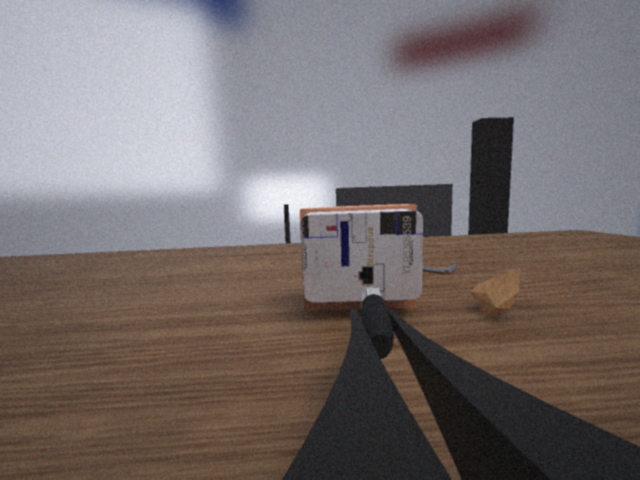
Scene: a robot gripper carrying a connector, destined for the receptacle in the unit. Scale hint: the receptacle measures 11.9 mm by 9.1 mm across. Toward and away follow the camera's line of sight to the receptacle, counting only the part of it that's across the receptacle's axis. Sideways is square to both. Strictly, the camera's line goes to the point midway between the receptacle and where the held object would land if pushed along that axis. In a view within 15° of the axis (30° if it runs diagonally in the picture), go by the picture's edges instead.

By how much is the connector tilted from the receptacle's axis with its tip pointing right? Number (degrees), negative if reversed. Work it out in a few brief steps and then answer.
Tip at (372, 298)
50 mm back along its center line: (378, 343)
If it were straight, that would be at (392, 343)
The difference has a component of 11.7 px left
At about 2.71 px/mm, that's 11.7 / 2.71 = 4.3 mm
Its tail end leans asin(4.3 / 50) = 5° that way, so its tip points right
So: +5

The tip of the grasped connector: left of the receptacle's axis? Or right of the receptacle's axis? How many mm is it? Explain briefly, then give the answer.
Tip at (372, 298), receptacle at (367, 275)
Gap along the axis ≈ 43.2 mm
Pushed straight in, it lands at (362, 276)
Its miss has a component of 5.0 px left
Scale that way ≈ 1.48 px/mm
Offset = 5.0 / 1.48 = 3.4 mm
So: Left, 3.4 mm

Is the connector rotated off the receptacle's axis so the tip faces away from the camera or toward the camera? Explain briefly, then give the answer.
If it were straight, the connector would be seen about 21° from end-on
It's seen about 19° from end-on
Its tail end leans 21 - 19 = 2° toward the camera, so its tip points away from the camera
So: Away

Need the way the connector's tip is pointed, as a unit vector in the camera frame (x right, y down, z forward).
[0.12, -0.14, 0.98]

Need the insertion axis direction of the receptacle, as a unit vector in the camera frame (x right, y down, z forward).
[0.03, -0.14, 0.99]
